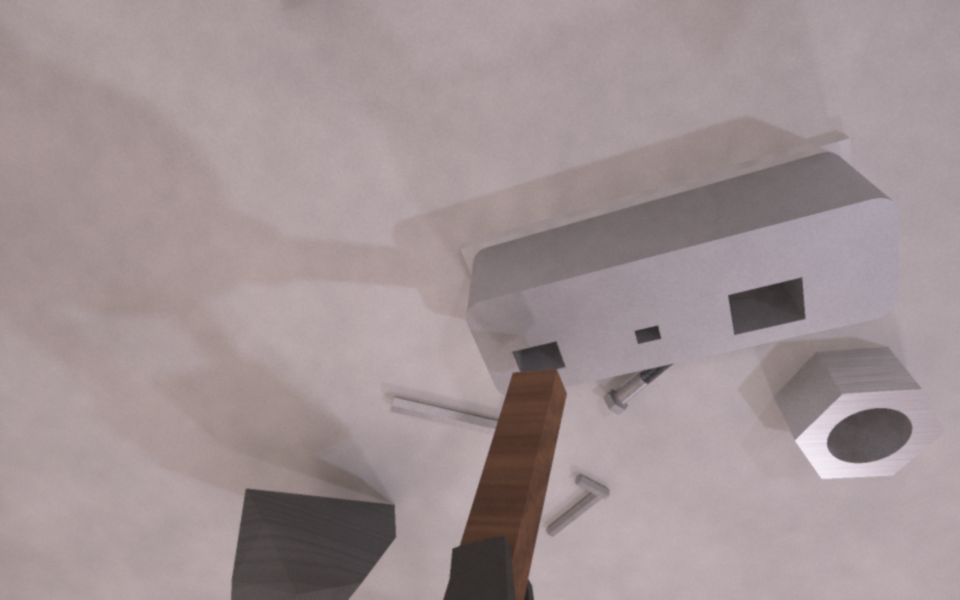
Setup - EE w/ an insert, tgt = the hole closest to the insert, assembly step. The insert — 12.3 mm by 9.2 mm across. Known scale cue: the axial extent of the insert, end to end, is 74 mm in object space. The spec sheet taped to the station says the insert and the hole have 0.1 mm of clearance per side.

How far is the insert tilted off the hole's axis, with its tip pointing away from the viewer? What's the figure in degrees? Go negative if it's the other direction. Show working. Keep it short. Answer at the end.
If it were straight, the insert would be seen about 42° from end-on
It's seen about 49° from end-on
Its tail end leans 49 - 42 = 7° away from the viewer, so its tip points toward the viewer
So: -7
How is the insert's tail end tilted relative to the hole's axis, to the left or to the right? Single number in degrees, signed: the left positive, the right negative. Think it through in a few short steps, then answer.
Tip at (539, 383)
30 mm back along its center line: (514, 480)
If it were straight, that would be at (542, 473)
The difference has a component of 28.5 px to the left
At about 4.47 px/mm, that's 28.5 / 4.47 = 6.4 mm
Its tail end leans asin(6.4 / 30) = 12° that way, so its tip points to the right
So: 12
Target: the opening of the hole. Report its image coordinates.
(538, 360)
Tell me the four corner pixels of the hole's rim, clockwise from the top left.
(511, 352), (556, 341), (565, 367), (522, 377)
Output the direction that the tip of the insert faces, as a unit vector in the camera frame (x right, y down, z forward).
[0.26, -0.64, 0.73]
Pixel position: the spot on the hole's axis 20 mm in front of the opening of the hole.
(540, 411)
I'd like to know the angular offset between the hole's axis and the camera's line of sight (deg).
40
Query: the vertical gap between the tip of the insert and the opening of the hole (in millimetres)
9.5
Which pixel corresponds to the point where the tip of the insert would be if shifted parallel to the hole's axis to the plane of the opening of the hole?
(539, 360)
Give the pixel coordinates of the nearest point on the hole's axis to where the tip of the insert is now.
(539, 383)
